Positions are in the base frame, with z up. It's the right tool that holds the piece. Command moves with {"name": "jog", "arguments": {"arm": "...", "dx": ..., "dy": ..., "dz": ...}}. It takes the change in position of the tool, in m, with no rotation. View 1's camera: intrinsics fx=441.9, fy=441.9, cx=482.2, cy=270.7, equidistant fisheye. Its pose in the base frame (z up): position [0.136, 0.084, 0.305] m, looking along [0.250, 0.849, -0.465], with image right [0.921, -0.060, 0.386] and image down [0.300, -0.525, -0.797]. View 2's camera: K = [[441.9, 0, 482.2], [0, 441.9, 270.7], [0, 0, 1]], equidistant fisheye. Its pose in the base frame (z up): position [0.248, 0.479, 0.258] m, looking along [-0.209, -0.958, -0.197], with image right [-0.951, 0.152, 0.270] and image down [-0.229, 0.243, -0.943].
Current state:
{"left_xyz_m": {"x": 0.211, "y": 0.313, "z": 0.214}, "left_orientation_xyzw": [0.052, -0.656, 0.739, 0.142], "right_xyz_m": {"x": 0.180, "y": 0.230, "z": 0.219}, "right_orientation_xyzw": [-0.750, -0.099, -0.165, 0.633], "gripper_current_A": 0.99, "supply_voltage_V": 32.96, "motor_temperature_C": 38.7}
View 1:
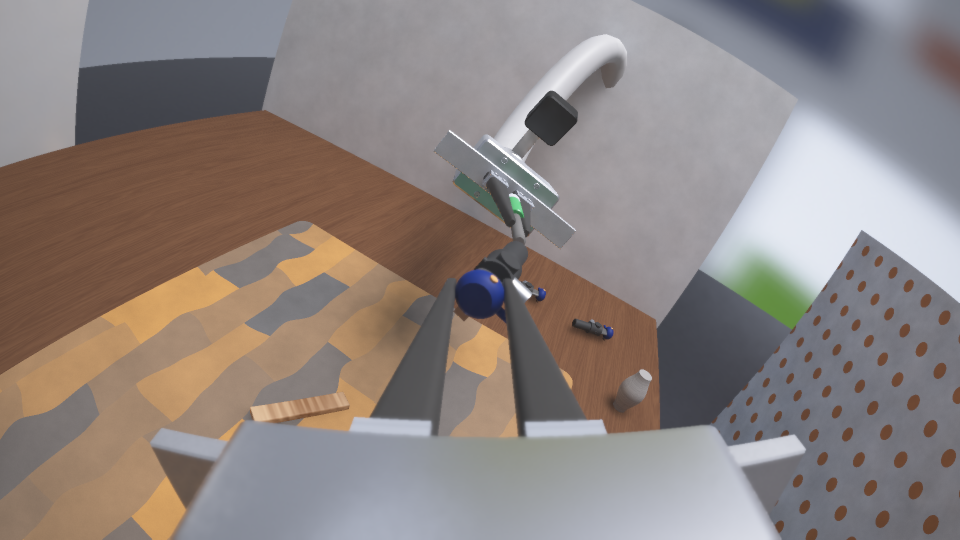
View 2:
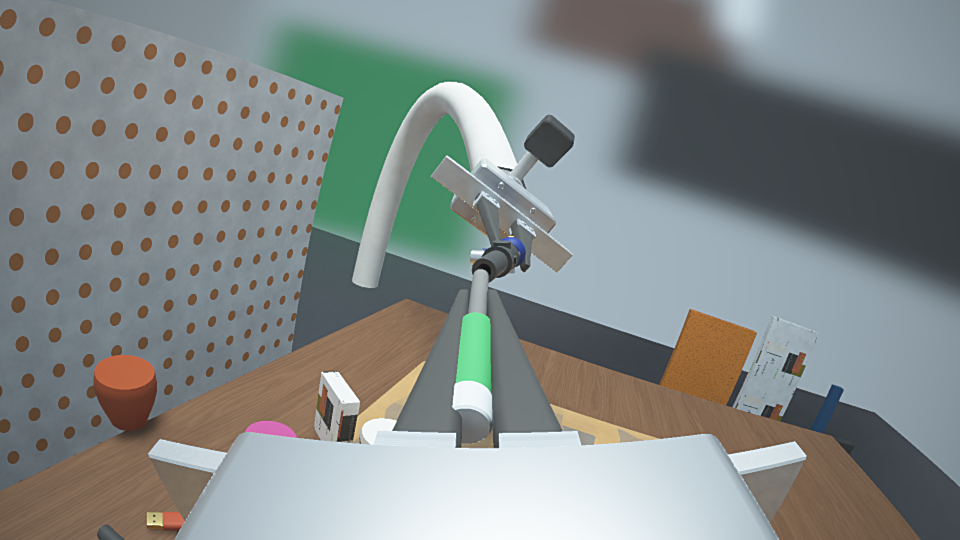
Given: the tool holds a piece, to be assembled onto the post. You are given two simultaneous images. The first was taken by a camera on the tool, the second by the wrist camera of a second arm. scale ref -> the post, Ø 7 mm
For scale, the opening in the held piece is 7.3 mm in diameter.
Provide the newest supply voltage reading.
32.96 V
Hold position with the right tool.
{"name": "jog", "arguments": {"arm": "right", "dx": 0.000, "dy": 0.000, "dz": 0.000}}
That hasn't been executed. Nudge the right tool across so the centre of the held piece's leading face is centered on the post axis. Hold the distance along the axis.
{"name": "jog", "arguments": {"arm": "right", "dx": 0.002, "dy": 0.000, "dz": 0.003}}
